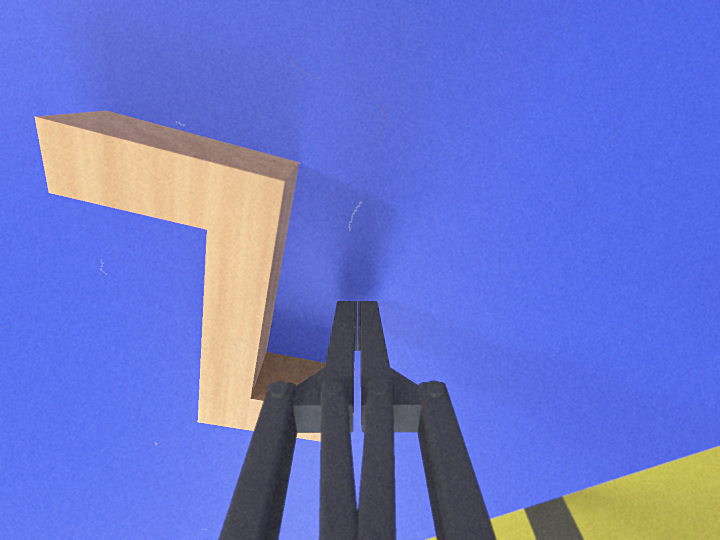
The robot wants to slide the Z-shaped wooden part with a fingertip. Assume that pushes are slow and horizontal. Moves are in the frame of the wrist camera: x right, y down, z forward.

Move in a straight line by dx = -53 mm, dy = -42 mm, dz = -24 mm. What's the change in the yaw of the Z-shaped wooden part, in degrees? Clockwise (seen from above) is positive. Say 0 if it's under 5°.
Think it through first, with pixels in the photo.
The push goes from (357, 312) to (199, 195).
In the photo, it goes mostly left.
The center of mass is at (243, 304). Projected to the push's height, it's at (248, 295).
The push's line passes above the center of mass.
Pushing left, above the center of mass, turns it counterclockwise.
Answer: -27

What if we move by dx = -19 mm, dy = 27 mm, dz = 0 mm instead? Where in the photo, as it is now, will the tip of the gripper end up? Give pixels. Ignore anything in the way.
(311, 378)
